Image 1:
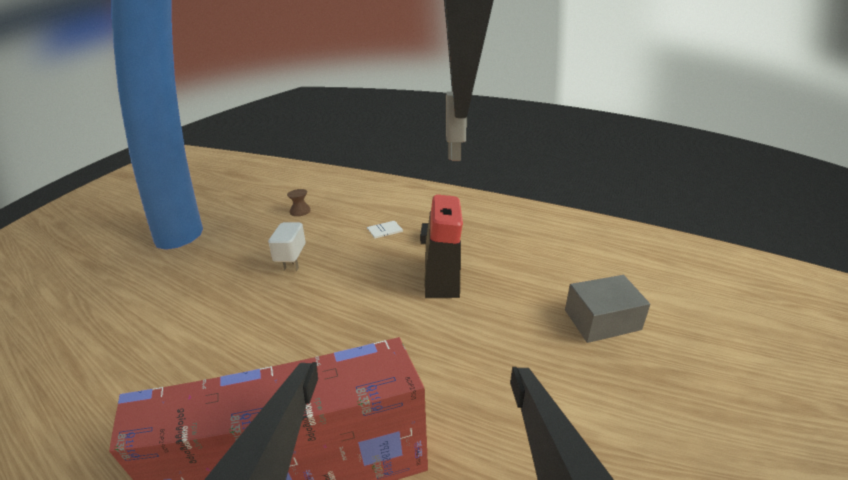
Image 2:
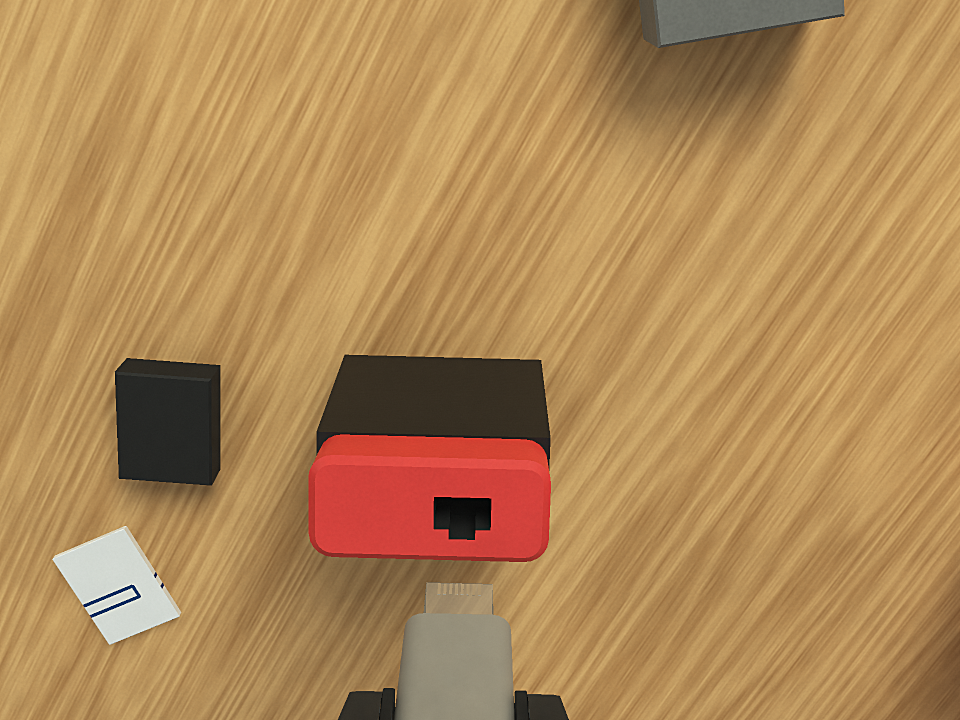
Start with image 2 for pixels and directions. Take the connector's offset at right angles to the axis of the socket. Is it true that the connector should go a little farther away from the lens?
Yes
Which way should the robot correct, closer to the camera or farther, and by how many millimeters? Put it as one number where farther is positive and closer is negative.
+1 mm
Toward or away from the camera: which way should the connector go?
Away from the camera
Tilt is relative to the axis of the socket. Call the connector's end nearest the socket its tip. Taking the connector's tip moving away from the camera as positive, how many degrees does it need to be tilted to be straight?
7°
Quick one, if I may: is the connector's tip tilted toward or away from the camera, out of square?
Toward
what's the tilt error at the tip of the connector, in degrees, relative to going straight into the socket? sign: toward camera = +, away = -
+7°
